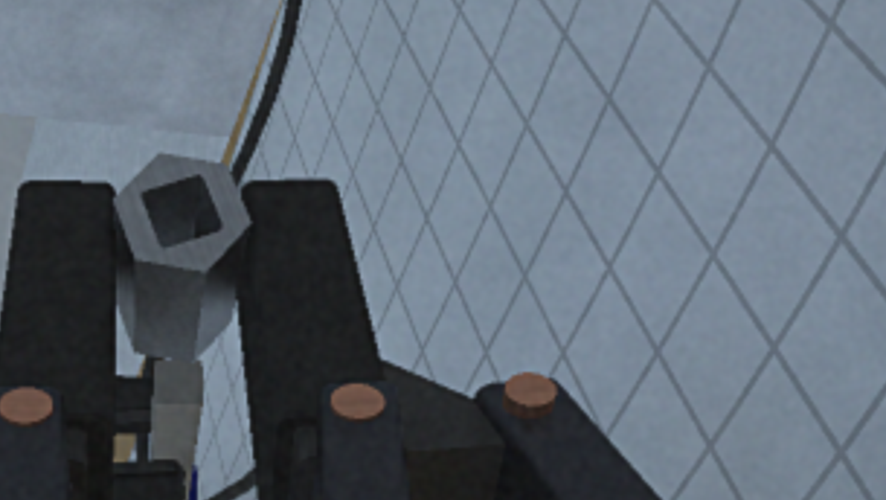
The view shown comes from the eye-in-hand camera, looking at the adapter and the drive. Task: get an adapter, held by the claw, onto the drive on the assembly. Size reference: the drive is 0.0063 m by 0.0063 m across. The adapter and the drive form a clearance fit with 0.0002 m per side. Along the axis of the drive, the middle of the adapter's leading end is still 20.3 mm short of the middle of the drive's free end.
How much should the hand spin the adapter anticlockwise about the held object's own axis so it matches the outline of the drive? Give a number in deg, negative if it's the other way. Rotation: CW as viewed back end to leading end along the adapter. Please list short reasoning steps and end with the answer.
Across its leading end, its midline runs from [124, 327] to [221, 296]
Matched to the drive, that would run from [121, 312] to [224, 311]
So it's rolled about 19° anticlockwise
=> -19
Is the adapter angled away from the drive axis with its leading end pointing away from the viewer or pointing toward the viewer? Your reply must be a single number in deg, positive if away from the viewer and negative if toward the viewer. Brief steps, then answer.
Leading end at [173, 312]
30 mm back along its center line: [181, 212]
If it were straight, that would be at [180, 204]
The difference has a component of 7.8 px toward the viewer
At about 8.75 px/mm, that's 7.8 / 8.75 = 0.9 mm
Its back end leans asin(0.9 / 30) = 2° that way, so its leading end points away from the viewer
=> 2
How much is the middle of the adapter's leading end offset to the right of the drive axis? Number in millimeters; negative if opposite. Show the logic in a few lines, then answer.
Leading end at [173, 312], drive at [178, 382]
Gap along the axis ≈ 20.3 mm
Pushed straight on, it lands at [169, 367]
Its miss has a component of 10.8 px to the left
Scale that way ≈ 7.56 px/mm
Offset = 10.8 / 7.56 = 1.4 mm
=> -1.4
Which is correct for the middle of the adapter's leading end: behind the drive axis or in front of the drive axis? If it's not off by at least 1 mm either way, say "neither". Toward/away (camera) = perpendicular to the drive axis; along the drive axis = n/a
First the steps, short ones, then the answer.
Leading end at [173, 312], drive at [178, 382]
Gap along the axis ≈ 20.3 mm
Pushed straight on, it lands at [169, 367]
Its miss has a component of 14.2 px away from the viewer
Scale that way ≈ 6.92 px/mm
Offset = 14.2 / 6.92 = 2.1 mm
=> Behind
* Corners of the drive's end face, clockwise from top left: [154, 360], [202, 359], [203, 403], [155, 404]
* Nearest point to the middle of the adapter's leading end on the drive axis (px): [183, 328]
